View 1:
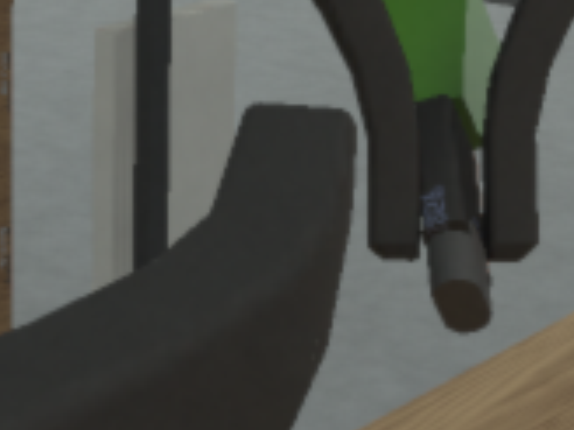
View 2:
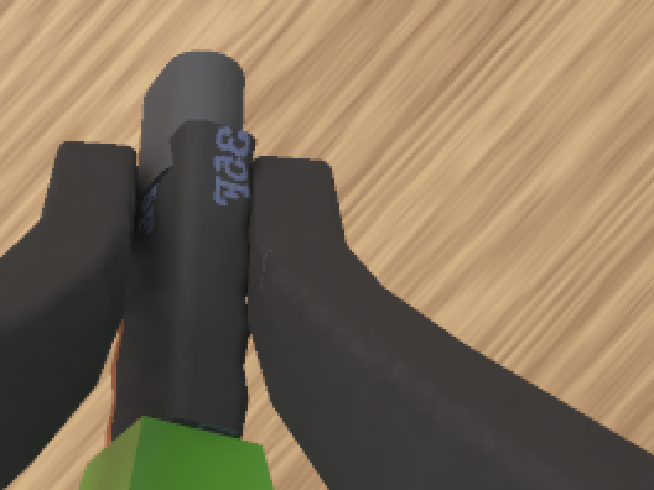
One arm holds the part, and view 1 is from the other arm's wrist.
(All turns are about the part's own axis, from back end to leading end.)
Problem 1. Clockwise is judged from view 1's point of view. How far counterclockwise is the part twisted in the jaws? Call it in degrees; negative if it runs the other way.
21.2
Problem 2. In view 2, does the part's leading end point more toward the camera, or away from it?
Away
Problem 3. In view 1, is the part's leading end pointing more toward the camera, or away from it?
Toward
